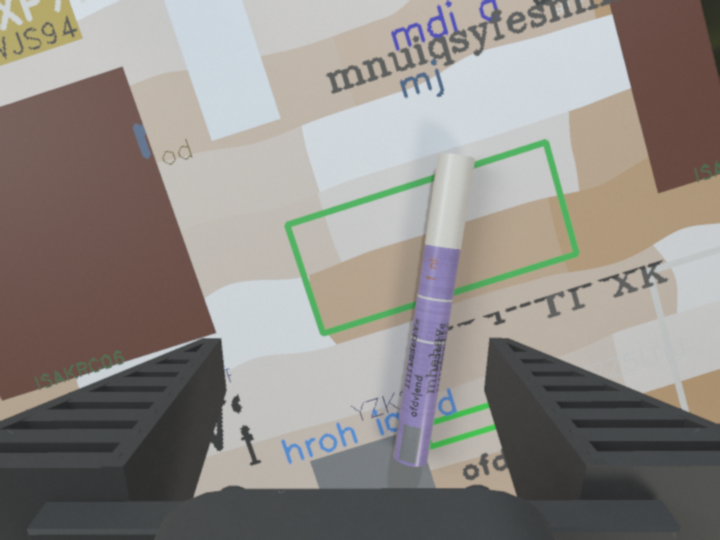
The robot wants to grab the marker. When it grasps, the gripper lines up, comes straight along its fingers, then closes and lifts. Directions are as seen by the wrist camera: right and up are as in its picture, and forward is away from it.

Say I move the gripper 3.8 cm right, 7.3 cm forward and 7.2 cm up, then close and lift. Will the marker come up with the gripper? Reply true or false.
false
